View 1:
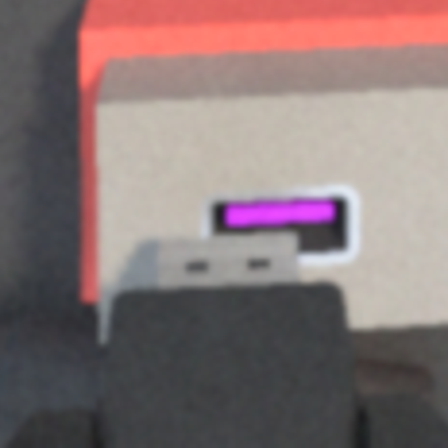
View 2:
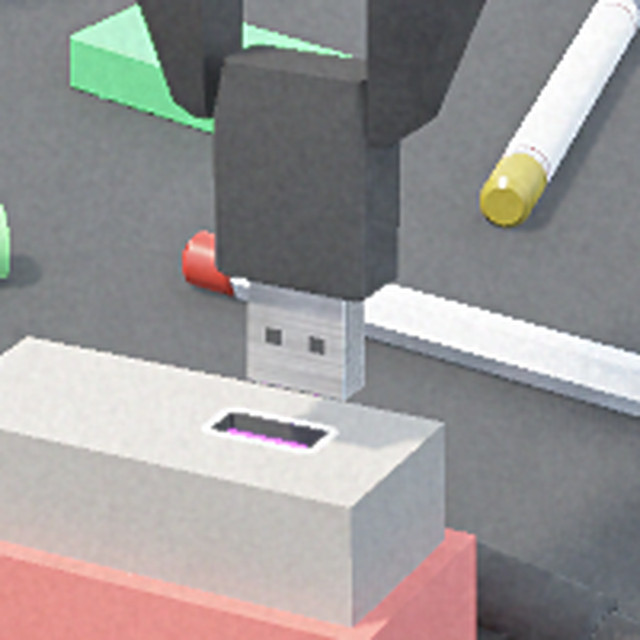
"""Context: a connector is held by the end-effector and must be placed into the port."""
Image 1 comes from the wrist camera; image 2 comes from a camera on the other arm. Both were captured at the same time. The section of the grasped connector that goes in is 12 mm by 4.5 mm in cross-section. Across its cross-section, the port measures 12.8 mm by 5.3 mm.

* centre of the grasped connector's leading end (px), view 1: (227, 259)
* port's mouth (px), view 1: (280, 227)
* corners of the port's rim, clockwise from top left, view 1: (210, 201), (348, 194), (349, 252), (210, 260)
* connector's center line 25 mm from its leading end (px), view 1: (229, 424)
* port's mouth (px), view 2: (269, 430)
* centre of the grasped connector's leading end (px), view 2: (306, 384)
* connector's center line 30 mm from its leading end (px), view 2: (306, 107)
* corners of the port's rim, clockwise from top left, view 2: (207, 429), (231, 410), (332, 431), (308, 451)
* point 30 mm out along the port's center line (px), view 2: (258, 167)
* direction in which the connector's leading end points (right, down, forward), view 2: [0.04, 0.83, 0.56]
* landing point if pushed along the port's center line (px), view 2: (307, 439)
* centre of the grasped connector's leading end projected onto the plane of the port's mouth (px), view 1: (227, 229)

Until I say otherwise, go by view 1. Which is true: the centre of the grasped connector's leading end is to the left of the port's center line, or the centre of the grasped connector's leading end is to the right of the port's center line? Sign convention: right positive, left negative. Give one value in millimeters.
-4.9

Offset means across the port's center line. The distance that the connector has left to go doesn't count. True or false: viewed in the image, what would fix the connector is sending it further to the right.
True

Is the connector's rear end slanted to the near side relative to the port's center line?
no

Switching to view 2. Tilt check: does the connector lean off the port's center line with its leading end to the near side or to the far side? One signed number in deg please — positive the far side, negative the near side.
-2

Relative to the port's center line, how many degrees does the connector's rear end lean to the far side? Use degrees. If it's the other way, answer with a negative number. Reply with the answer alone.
2
